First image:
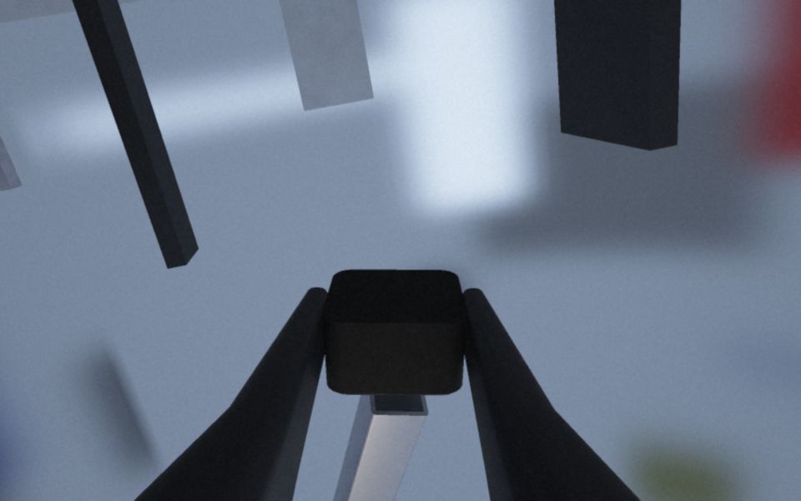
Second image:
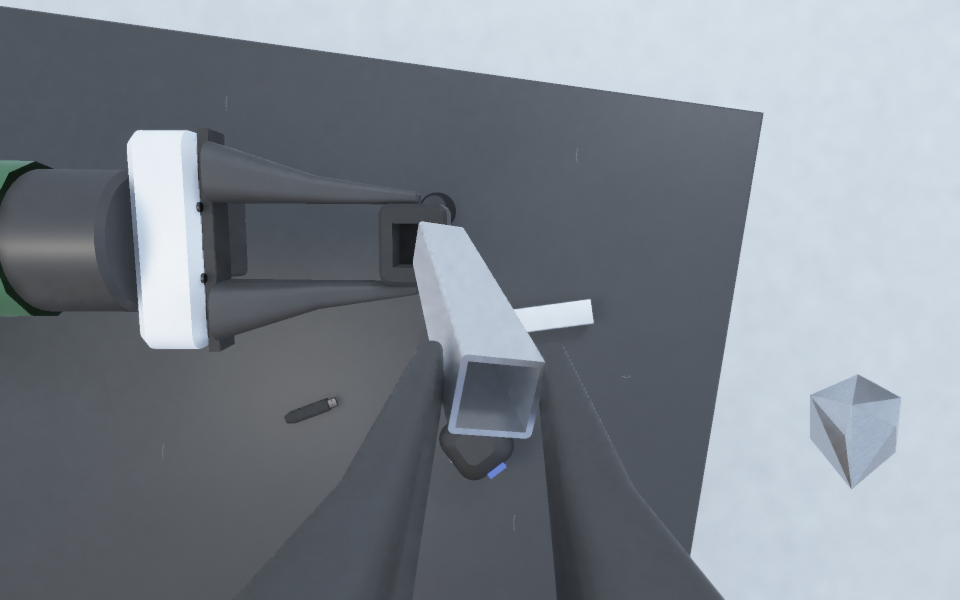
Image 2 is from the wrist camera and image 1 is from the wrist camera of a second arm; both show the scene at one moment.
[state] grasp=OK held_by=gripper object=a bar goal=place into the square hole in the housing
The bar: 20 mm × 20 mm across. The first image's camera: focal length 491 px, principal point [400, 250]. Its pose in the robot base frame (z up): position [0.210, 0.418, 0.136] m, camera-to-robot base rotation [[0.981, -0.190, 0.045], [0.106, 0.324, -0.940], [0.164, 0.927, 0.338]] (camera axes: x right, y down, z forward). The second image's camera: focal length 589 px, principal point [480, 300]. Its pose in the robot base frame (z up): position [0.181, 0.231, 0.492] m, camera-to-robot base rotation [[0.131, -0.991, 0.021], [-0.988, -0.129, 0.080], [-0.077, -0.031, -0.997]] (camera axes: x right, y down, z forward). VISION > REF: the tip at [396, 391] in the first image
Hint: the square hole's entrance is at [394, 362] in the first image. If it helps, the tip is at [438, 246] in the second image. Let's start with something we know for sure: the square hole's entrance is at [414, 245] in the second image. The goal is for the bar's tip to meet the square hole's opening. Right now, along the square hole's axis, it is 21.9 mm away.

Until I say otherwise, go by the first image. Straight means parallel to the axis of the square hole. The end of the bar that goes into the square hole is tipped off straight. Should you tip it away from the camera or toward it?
away
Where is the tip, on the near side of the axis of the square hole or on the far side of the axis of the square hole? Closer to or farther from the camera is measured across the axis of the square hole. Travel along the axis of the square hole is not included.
Far side
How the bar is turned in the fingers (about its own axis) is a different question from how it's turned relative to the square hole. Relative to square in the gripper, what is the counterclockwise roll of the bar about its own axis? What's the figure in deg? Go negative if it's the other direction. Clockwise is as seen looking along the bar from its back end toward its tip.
-11
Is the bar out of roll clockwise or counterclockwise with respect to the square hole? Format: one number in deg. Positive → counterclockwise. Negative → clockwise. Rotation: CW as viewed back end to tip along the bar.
-9
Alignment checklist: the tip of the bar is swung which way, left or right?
right
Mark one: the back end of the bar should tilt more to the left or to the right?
right
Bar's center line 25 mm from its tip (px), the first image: [383, 433]
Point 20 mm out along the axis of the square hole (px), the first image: [394, 413]
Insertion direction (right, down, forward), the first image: [0.00, -0.92, -0.39]
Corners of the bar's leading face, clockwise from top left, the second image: [419, 220], [465, 227], [457, 271], [412, 265]
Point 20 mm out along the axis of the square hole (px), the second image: [407, 247]
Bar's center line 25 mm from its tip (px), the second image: [444, 263]
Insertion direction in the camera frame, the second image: [0.03, -0.14, 0.99]
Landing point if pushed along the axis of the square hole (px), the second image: [443, 244]
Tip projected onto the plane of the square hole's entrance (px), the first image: [397, 337]
